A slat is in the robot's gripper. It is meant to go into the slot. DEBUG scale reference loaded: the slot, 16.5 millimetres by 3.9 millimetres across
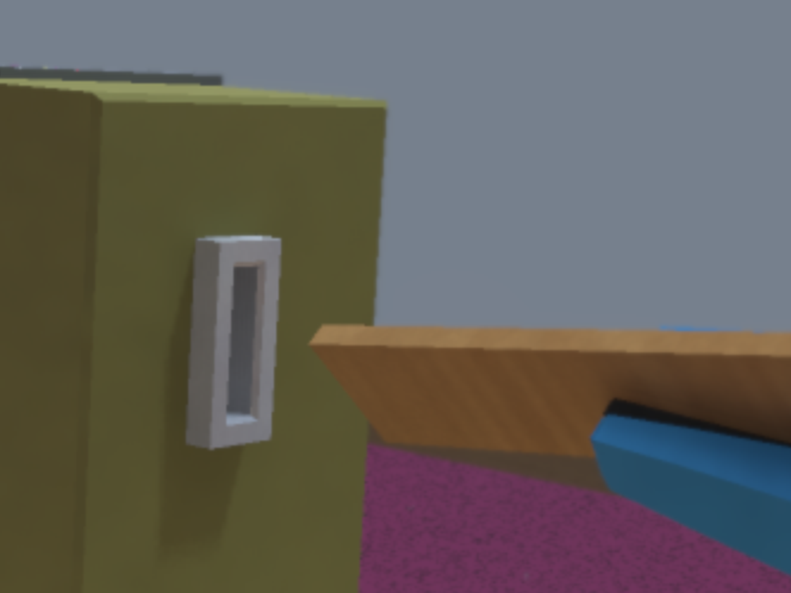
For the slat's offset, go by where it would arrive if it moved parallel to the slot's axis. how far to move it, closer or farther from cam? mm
closer, 4 mm

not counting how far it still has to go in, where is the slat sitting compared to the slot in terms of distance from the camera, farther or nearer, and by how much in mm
farther, 4 mm

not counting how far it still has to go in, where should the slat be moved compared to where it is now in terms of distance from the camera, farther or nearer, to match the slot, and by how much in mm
nearer, 4 mm

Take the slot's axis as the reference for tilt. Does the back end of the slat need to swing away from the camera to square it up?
Yes

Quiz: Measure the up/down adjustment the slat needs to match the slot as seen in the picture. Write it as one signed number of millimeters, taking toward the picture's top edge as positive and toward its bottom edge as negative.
+2 mm

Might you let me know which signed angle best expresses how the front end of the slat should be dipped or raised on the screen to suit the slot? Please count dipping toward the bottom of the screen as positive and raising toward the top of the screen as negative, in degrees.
-6°

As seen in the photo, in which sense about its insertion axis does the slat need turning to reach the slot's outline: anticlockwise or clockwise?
clockwise
